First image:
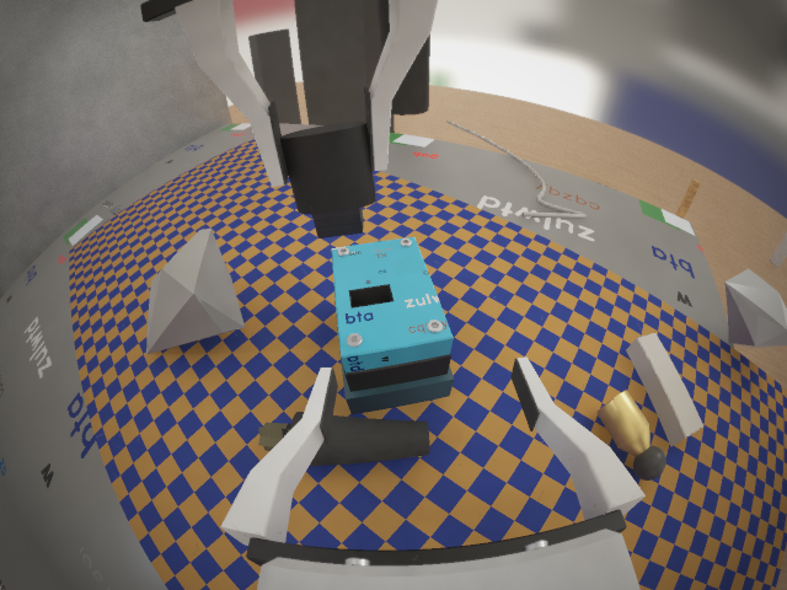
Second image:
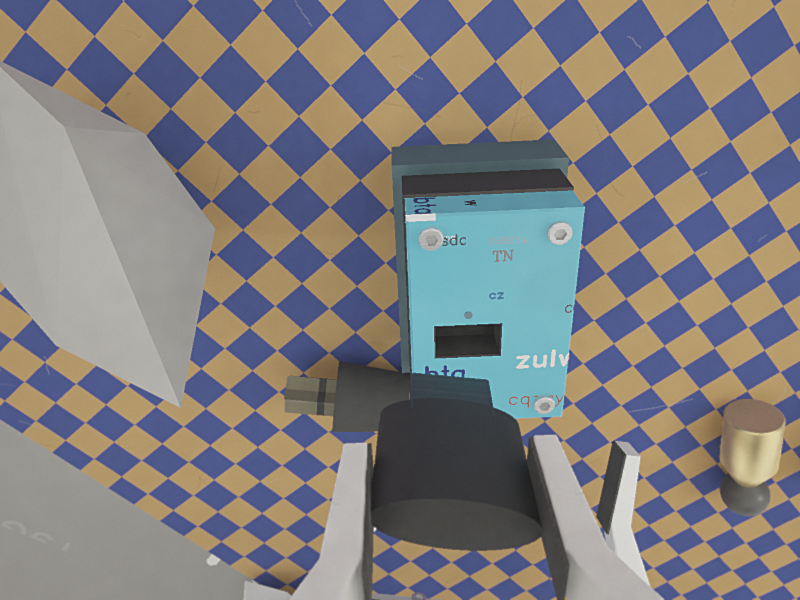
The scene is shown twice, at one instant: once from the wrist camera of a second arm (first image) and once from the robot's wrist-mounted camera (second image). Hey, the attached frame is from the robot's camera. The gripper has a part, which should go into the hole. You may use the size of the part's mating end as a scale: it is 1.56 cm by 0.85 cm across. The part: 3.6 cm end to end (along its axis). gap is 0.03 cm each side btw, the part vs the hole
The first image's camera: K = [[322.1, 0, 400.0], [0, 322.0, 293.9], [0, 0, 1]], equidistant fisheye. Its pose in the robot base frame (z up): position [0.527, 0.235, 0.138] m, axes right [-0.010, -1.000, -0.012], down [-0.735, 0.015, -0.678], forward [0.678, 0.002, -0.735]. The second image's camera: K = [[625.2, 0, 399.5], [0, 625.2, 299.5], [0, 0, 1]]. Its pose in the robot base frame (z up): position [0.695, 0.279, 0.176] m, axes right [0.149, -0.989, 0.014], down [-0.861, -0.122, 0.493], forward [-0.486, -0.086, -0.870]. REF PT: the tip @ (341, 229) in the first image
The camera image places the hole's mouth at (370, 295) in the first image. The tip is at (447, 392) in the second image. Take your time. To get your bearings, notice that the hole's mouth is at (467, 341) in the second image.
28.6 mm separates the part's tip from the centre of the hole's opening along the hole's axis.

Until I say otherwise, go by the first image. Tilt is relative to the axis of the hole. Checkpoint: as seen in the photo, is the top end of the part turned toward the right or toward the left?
left

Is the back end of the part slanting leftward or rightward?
It slants leftward.

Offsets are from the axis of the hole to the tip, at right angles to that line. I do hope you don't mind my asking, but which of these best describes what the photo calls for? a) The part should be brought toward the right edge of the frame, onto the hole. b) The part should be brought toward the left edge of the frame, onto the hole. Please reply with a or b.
a

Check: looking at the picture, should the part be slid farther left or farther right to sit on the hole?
Farther right

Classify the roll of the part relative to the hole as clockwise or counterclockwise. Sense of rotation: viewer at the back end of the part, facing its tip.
Clockwise

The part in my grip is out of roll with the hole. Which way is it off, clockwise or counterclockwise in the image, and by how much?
Clockwise, by 7°.

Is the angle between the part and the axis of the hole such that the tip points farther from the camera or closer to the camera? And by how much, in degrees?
4° closer

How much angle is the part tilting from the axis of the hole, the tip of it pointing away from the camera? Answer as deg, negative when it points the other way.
-4

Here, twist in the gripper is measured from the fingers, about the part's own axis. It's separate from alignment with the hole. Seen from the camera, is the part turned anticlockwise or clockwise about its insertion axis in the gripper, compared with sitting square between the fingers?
Clockwise

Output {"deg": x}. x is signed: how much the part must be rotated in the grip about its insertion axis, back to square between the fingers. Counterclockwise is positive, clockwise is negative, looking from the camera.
{"deg": 7}

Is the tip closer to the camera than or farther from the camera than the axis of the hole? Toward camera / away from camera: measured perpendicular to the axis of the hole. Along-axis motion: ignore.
Farther

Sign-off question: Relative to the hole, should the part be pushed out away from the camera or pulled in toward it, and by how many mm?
In toward the camera, 6.6 mm

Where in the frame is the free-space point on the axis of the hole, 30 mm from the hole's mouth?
(364, 234)

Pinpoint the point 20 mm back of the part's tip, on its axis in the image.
(330, 177)

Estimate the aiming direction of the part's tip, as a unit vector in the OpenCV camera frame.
[0.07, 0.72, 0.69]

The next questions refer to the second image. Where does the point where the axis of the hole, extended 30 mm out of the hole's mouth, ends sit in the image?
(483, 420)

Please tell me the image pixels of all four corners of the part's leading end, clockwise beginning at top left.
(413, 372), (486, 379), (480, 412), (410, 405)

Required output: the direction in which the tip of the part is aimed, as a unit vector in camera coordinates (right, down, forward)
[0.04, -0.43, 0.90]

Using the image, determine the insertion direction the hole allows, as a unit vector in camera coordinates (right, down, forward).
[-0.01, -0.49, 0.87]

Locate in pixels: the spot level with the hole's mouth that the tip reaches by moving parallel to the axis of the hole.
(438, 319)

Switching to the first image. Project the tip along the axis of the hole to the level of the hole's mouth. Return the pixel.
(351, 286)
